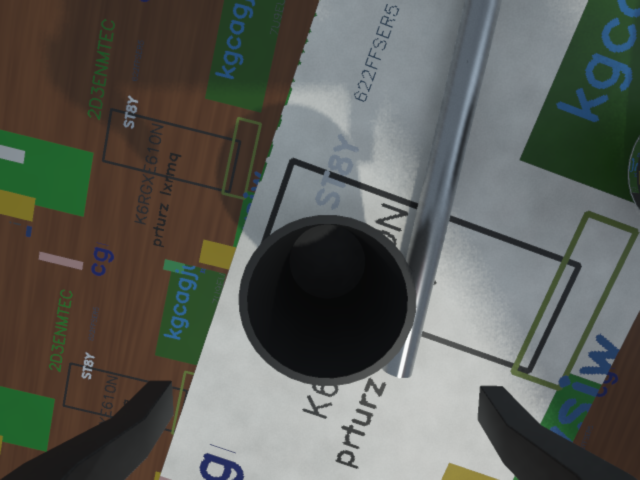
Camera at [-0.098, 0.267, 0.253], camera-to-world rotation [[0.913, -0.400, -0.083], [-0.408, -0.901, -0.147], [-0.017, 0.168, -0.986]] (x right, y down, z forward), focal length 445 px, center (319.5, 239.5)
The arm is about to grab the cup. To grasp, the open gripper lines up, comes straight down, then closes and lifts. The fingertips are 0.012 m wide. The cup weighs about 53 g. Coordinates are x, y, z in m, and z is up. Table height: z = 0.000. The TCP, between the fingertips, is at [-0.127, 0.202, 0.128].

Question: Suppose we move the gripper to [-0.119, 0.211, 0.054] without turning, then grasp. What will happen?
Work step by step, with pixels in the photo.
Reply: Open fingertips: [234, 293] and [434, 295]
Their height above the table: 0.054 m
Way in: clear.
The fingers overlap it by 0.027 m from their tips.
Width at the pads: 0.069 m
Once gripped, the pads press on it about 10° from head-on.
Weight: about 53 g
Center of mass: [327, 276], 0.004 m horizontally from the middle of where it's gripped
The pads can hold that.
Answer: It's held firmly, and lifts cleanly.

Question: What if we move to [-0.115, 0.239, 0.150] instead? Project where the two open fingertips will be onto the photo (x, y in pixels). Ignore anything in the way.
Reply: [118, 298] and [504, 303]

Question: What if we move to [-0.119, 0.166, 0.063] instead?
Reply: [272, 385] and [475, 388]

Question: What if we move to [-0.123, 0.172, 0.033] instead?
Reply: [268, 349] and [446, 352]

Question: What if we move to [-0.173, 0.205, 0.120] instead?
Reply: [55, 428] and [336, 433]

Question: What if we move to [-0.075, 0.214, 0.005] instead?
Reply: [319, 232] and [484, 234]

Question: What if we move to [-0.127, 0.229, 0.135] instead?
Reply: [119, 329] and [452, 333]

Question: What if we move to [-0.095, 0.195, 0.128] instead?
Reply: [278, 377] and [589, 382]
